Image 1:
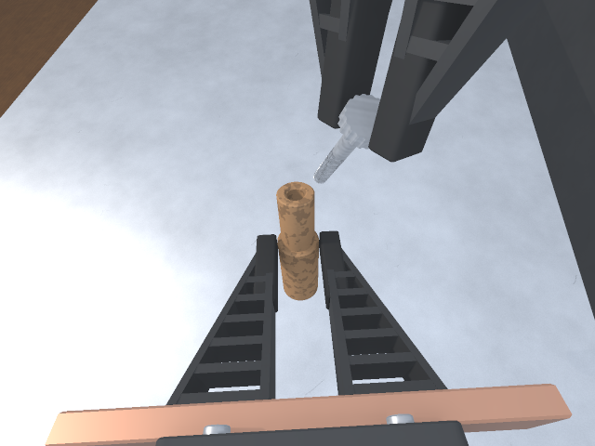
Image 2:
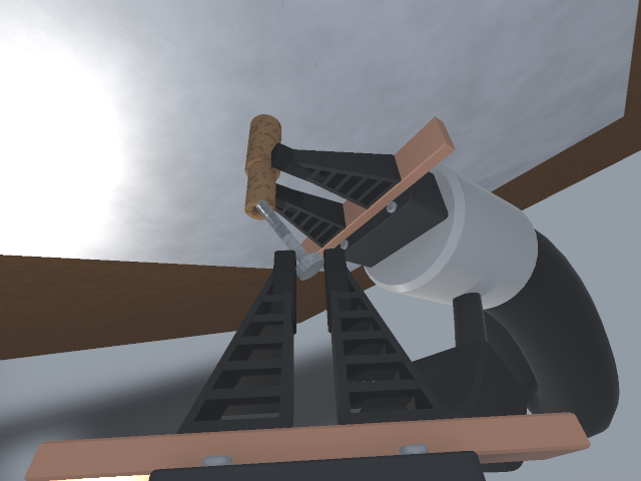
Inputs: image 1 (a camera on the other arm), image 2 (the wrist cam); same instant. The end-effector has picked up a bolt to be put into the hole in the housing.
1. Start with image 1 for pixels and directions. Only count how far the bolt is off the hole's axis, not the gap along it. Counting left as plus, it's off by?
-7.0 mm
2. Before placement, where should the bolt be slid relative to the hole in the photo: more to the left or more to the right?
It should be slid more to the left.
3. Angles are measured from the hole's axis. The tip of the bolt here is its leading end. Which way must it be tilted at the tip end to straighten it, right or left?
right
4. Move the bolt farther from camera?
No
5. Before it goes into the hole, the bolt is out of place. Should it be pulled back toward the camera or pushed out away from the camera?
Pulled back
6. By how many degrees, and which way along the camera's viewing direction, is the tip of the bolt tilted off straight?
31.3° away from the camera
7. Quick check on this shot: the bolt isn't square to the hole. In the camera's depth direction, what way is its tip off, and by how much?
Away from the camera, 31.3°
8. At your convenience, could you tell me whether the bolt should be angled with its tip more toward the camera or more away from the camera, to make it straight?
Toward
